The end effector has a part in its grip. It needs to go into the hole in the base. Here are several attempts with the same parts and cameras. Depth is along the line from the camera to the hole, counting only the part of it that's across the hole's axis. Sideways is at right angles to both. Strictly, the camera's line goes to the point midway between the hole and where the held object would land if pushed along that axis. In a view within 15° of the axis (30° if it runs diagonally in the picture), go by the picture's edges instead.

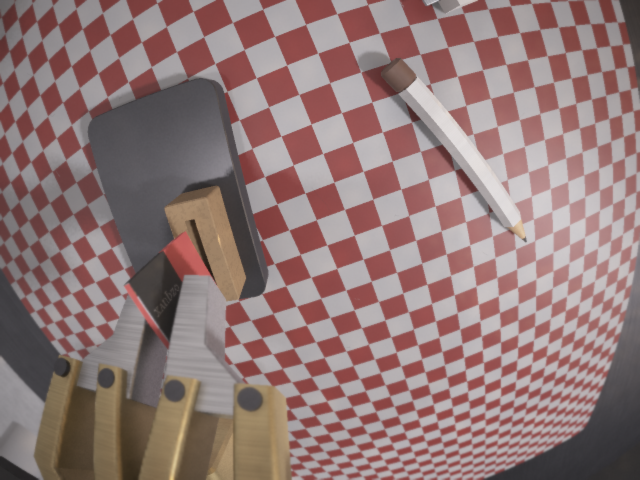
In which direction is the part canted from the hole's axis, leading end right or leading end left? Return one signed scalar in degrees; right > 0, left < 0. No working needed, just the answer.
4
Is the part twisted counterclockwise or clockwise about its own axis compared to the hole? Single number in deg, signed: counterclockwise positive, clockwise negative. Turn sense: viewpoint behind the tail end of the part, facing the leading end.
13
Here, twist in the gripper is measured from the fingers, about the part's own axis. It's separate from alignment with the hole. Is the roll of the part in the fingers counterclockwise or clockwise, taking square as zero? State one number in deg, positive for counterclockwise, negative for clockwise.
21
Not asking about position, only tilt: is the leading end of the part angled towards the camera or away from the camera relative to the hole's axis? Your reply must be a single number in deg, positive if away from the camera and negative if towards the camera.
0
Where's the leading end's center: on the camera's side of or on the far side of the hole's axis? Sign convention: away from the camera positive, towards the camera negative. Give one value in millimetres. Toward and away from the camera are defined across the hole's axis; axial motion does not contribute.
-1.9
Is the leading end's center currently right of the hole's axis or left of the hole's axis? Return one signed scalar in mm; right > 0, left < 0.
2.0
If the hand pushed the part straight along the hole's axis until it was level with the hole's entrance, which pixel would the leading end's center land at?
(209, 255)
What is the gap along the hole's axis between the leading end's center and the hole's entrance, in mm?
7.4 mm

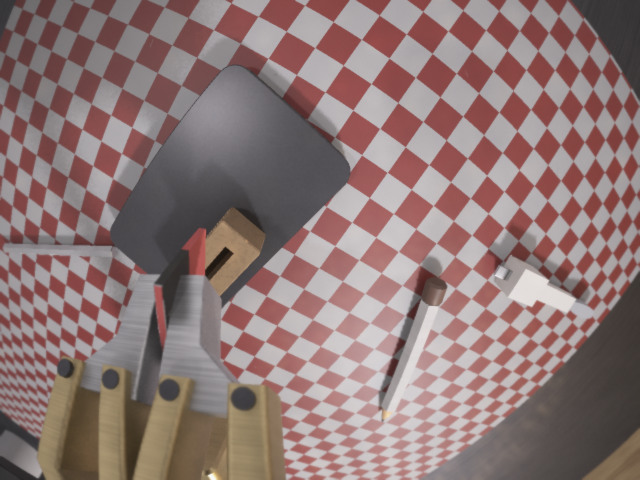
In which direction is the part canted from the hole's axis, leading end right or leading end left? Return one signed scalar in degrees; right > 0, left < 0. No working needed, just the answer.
0
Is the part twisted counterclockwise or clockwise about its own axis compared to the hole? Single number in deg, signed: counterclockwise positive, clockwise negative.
35
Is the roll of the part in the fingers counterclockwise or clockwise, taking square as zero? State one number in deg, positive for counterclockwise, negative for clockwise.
-12
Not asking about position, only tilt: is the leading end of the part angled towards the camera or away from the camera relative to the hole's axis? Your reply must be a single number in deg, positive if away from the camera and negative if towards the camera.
0
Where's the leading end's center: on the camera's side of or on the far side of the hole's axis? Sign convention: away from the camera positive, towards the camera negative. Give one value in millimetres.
-5.3
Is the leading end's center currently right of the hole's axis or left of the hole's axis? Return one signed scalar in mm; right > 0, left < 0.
-3.0
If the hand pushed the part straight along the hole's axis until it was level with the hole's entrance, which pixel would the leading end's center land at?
(205, 258)
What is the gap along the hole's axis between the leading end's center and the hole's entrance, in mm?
4.1 mm

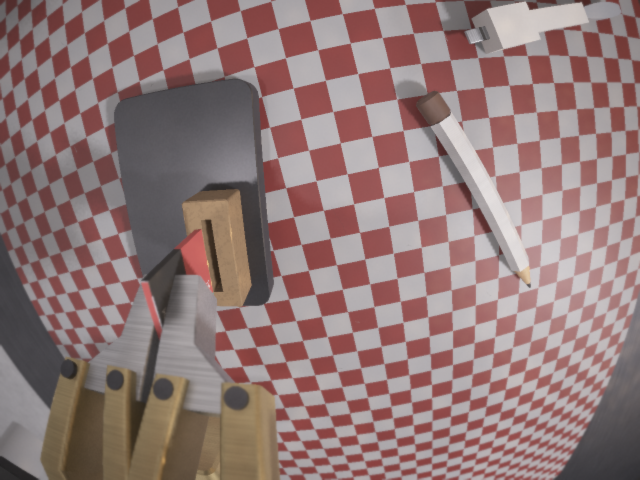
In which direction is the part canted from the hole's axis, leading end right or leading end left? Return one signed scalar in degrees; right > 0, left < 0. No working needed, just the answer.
0
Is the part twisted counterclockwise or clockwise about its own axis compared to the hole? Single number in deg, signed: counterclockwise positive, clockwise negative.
0
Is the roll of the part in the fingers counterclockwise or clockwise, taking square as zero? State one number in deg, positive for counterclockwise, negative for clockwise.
0
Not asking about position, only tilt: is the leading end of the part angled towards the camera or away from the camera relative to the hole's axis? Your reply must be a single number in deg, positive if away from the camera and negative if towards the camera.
0
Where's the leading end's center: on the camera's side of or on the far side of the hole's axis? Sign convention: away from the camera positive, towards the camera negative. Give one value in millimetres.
0.0
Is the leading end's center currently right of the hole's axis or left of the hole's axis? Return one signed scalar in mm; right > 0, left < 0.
0.0
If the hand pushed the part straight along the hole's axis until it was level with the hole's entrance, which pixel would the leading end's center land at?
(212, 257)
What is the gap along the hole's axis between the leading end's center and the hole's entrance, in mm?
6.5 mm

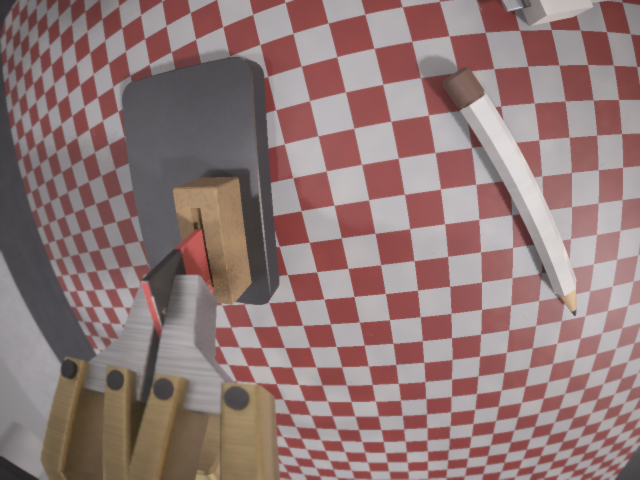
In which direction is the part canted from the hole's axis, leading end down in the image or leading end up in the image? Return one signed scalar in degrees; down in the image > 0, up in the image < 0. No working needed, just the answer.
-6
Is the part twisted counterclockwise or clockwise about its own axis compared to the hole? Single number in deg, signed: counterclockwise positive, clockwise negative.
0
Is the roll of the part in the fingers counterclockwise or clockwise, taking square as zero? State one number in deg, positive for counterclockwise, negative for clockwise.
0
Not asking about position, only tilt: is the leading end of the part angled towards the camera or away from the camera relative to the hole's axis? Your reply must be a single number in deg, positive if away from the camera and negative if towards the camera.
10
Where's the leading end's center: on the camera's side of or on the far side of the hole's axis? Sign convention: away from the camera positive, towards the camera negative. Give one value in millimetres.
3.0
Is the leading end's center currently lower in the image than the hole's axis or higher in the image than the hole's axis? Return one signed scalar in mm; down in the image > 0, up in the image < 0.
4.6
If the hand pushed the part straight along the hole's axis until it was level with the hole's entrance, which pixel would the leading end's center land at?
(205, 265)
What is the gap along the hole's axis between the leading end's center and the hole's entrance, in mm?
0.4 mm

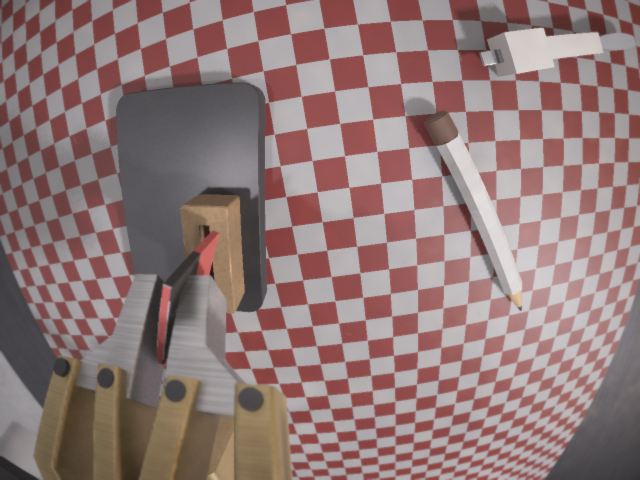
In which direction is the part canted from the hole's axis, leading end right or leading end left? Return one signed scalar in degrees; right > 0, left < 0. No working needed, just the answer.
0
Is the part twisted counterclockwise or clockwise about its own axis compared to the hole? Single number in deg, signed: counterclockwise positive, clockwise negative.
-18
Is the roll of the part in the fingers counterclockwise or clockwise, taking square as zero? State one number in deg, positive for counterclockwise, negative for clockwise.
-22
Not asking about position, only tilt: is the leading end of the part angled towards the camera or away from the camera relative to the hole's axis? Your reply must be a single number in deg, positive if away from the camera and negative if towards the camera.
0
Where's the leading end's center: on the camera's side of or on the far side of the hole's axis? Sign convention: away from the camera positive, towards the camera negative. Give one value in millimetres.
-2.0
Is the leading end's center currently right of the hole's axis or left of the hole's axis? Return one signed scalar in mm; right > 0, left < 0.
0.6
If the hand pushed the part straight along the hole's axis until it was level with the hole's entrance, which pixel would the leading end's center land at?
(212, 260)
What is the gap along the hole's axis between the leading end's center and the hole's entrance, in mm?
4.4 mm

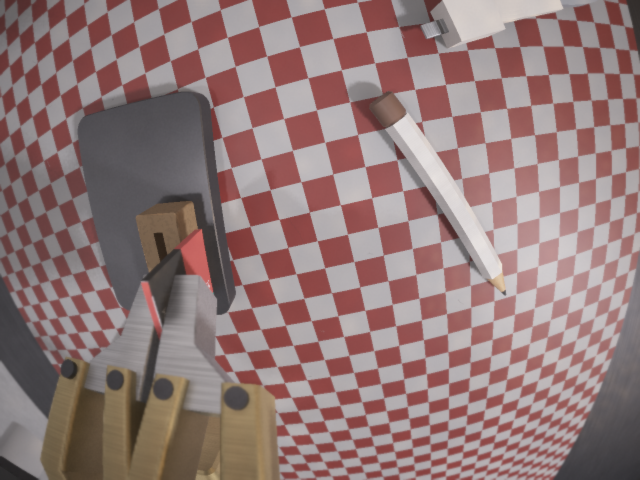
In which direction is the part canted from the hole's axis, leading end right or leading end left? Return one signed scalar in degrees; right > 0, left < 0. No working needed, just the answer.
0
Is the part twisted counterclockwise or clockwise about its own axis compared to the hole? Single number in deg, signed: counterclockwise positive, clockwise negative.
-1
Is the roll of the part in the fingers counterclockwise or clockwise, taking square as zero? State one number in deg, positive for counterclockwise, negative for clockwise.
0
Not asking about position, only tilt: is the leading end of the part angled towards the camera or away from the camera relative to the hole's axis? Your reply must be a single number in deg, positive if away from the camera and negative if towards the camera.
0
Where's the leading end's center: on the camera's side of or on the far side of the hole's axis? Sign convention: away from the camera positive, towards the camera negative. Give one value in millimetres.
-13.2
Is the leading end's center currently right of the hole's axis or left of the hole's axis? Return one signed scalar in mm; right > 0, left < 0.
8.7
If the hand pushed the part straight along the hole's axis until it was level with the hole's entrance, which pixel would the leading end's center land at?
(208, 262)
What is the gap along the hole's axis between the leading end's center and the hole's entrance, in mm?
2.6 mm

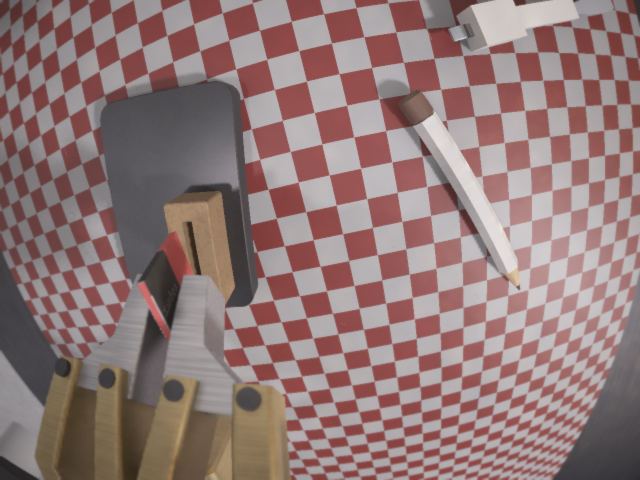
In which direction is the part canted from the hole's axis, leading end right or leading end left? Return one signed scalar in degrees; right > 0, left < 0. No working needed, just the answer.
-9
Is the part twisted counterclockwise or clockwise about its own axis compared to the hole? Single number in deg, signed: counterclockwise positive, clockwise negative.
11
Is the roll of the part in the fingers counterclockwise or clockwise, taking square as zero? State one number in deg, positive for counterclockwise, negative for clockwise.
11
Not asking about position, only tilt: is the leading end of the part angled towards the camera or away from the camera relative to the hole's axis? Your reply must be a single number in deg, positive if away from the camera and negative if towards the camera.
10
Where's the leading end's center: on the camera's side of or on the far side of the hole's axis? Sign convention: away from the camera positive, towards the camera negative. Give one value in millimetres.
-0.4
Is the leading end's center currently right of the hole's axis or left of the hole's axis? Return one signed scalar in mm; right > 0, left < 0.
0.3
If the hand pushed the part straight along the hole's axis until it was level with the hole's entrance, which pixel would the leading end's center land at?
(194, 258)
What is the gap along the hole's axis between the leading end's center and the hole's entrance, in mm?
6.1 mm
